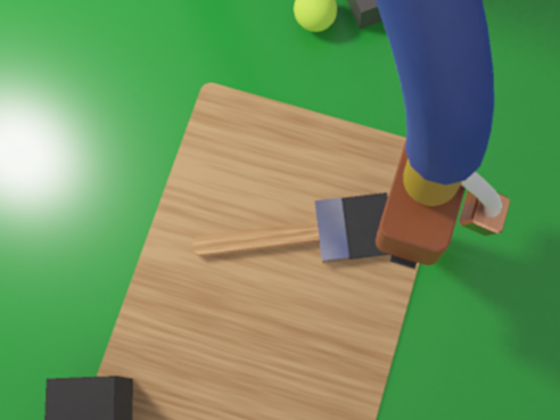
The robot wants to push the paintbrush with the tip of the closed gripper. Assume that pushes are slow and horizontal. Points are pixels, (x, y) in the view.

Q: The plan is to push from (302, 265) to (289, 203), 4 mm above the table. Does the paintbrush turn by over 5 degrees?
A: Yes.
